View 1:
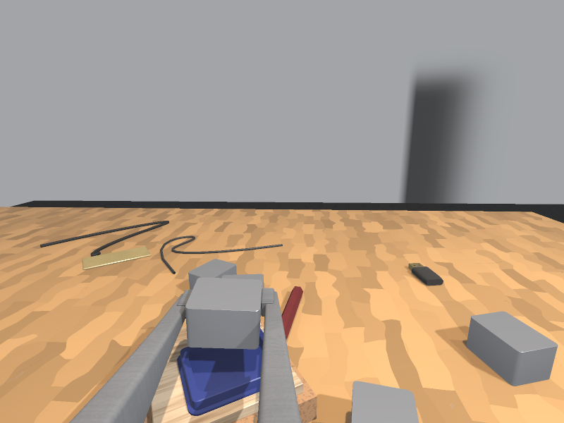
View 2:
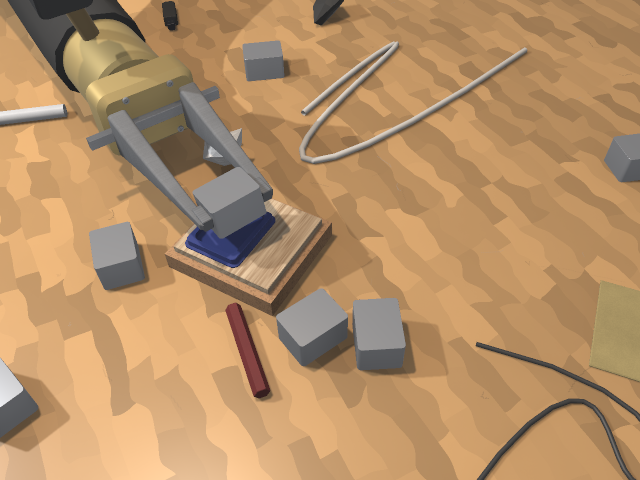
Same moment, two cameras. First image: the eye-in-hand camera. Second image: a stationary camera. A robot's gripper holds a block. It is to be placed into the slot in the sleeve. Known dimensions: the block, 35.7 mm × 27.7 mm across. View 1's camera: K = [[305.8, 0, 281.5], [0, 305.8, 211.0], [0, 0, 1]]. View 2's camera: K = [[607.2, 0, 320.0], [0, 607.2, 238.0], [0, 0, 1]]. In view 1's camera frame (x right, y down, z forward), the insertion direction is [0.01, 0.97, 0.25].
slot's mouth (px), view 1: (231, 357)
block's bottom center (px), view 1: (226, 329)
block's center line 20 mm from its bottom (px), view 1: (226, 297)
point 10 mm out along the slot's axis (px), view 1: (230, 341)
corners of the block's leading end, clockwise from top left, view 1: (199, 311), (260, 313), (258, 349), (186, 347)
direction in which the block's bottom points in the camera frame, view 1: [-0.06, 0.94, 0.33]
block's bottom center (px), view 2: (234, 214)
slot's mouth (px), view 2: (229, 226)
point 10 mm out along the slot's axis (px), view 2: (228, 215)
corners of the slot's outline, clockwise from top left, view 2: (227, 199), (266, 215), (232, 255), (192, 237)
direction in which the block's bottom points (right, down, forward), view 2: [0.13, 0.67, 0.73]
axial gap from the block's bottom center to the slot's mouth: 14 mm
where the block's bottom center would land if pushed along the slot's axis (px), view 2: (236, 229)
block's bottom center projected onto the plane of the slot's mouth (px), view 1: (228, 351)
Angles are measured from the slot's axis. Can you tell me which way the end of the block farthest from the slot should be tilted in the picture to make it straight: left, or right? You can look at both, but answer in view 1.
Left
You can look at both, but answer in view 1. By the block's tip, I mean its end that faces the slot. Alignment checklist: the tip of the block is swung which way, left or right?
left
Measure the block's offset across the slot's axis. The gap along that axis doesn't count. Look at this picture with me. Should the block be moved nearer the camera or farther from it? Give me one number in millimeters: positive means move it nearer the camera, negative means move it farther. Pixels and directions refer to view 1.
+5 mm
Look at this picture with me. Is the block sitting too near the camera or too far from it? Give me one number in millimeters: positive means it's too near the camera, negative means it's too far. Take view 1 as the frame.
-5 mm
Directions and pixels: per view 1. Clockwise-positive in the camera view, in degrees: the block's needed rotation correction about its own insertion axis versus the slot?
-25°
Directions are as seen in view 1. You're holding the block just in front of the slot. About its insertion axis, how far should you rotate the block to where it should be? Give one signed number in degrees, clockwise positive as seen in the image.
-25°
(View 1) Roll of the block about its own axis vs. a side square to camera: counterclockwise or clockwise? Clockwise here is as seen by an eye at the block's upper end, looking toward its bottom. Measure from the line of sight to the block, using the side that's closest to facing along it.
clockwise
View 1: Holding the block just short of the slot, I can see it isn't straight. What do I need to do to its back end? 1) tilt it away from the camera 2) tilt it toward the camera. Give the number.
1
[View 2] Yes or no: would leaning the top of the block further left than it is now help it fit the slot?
no
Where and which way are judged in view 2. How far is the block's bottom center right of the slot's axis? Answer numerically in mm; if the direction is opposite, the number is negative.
4
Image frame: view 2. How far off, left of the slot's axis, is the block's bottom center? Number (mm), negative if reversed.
-4
